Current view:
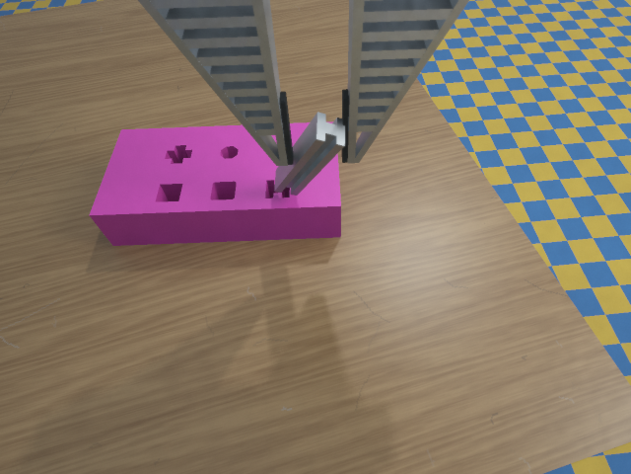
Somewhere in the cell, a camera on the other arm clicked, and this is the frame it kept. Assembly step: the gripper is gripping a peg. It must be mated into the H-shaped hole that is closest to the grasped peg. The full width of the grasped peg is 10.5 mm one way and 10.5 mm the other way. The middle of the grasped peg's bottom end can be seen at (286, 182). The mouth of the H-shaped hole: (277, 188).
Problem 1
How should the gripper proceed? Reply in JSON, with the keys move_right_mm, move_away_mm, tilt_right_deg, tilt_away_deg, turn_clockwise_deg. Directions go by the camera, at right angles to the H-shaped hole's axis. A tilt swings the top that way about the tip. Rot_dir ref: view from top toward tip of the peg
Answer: {"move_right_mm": -4.2, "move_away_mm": 3.4, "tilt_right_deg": -21, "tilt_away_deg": 23, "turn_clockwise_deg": 0}
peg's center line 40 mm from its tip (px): (320, 141)
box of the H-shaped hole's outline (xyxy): [265, 179, 289, 197]
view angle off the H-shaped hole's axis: 42.2°
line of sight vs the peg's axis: 29.1°
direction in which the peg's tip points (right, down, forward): [-0.40, 0.26, 0.88]
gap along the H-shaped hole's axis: 6.7 mm
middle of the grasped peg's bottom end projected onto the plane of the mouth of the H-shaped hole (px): (287, 192)
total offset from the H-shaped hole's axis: 5.5 mm
